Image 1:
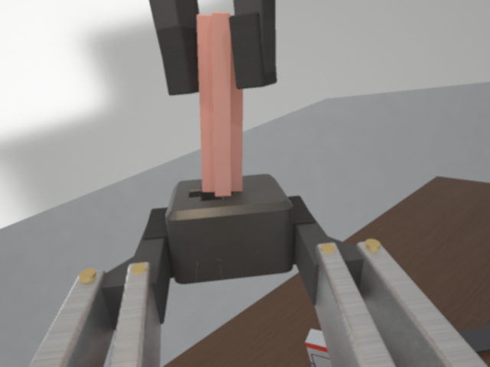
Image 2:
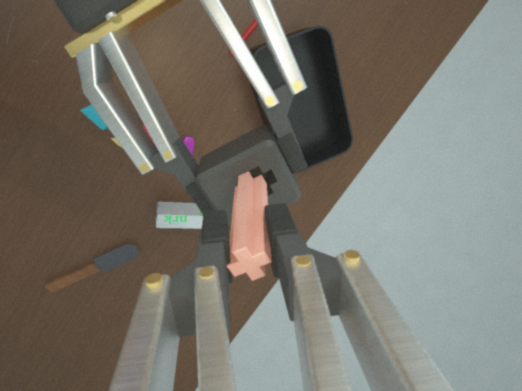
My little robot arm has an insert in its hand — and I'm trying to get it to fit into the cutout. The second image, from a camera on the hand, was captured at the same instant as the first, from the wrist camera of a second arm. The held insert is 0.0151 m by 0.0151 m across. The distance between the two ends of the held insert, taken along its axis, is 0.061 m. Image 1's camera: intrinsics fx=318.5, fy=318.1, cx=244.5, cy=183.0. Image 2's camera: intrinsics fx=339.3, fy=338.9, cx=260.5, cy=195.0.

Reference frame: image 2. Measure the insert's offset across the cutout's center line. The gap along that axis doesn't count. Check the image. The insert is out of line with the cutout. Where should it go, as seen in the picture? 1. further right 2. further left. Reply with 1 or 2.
1

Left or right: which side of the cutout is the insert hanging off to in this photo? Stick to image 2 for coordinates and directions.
left

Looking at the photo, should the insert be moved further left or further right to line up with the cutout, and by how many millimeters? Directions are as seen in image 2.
Further right, 4.5 mm

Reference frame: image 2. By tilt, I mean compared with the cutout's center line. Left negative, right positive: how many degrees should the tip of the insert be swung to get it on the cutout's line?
-3°

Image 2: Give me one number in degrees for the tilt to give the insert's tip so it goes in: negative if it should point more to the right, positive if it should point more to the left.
+3°

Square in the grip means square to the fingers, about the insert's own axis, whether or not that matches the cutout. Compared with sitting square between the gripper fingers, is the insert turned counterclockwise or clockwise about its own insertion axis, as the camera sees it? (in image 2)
Counterclockwise
